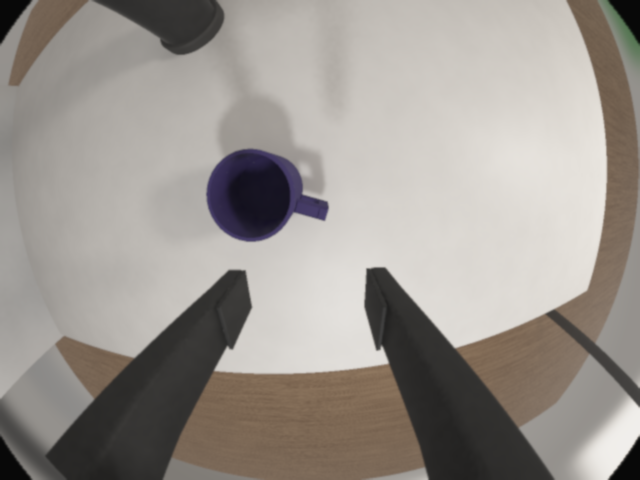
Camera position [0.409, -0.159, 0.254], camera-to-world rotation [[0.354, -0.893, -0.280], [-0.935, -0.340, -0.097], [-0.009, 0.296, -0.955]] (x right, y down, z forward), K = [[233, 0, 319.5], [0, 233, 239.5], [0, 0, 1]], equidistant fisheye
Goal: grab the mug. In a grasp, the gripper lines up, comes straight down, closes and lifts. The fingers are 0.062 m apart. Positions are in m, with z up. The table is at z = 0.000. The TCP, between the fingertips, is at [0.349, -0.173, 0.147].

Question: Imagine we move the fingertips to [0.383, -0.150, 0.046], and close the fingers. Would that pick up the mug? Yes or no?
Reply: Yes

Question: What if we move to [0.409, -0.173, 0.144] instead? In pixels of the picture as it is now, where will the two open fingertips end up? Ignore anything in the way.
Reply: [283, 181] and [411, 180]

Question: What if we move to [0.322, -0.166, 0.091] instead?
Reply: [253, 280] and [330, 279]

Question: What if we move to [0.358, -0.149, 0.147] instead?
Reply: [214, 261] and [330, 259]

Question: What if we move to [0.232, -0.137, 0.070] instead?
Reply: [216, 328] and [271, 332]
